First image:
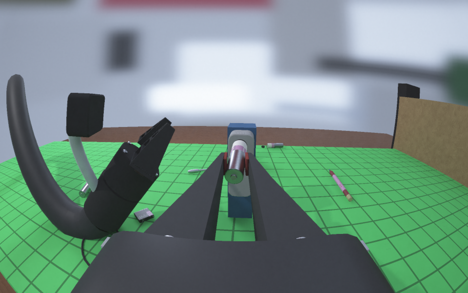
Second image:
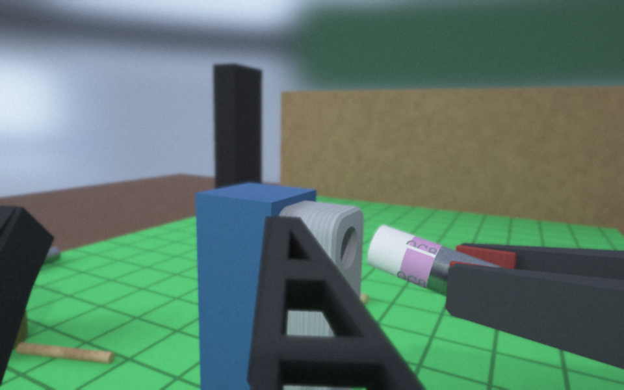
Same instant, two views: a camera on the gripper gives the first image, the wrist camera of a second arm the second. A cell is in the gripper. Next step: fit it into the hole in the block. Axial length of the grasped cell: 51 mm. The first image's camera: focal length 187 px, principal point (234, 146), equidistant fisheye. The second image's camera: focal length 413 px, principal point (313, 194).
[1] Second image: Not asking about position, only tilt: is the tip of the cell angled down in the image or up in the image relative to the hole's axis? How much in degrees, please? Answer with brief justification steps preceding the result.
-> Tip at (376, 245)
20 mm back along its center line: (435, 267)
If it were straight, that would be at (438, 255)
The difference has a component of 12.7 px down in the image
At about 3.26 px/mm, that's 12.7 / 3.26 = 3.9 mm
Its rear end leans asin(3.9 / 20) = 11° that way, so its tip points up in the image
So: Up, 11 degrees

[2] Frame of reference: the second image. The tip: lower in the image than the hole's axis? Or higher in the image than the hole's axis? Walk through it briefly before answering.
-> Tip at (376, 245), hole at (349, 247)
Gap along the axis ≈ 9.5 mm
Pushed straight in, it lands at (349, 240)
Its miss has a component of 6.8 px up in the image
Scale that way ≈ 2.94 px/mm
Offset = 6.8 / 2.94 = 2.3 mm
So: Higher

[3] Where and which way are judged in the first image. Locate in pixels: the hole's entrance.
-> (240, 146)

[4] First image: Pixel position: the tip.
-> (239, 146)

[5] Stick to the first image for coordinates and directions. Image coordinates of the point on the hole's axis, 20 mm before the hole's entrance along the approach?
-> (239, 152)

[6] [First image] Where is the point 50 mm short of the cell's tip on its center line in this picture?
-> (233, 176)

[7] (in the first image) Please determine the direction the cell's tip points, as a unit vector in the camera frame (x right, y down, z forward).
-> [0.12, -0.45, 0.89]

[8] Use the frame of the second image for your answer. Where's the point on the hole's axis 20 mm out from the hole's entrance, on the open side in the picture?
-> (407, 257)

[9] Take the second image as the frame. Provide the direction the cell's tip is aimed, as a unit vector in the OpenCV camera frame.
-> [-0.84, -0.29, 0.45]

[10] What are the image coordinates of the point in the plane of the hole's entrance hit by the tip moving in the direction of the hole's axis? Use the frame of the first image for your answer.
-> (240, 144)
